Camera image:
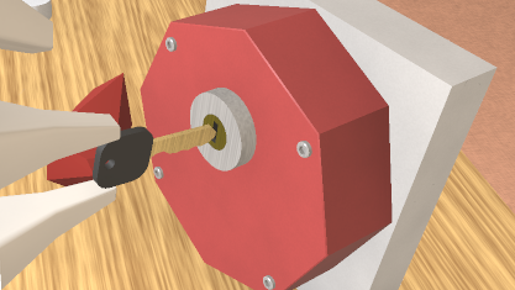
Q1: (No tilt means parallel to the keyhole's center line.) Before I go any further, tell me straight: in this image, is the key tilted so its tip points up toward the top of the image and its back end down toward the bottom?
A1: No
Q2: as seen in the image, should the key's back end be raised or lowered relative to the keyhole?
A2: it should be lowered.
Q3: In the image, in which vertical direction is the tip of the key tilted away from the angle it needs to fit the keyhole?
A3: Down
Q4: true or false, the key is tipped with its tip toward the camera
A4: false
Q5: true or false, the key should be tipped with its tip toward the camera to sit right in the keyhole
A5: true
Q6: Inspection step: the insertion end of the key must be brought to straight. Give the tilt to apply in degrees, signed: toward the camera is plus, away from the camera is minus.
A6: 5°
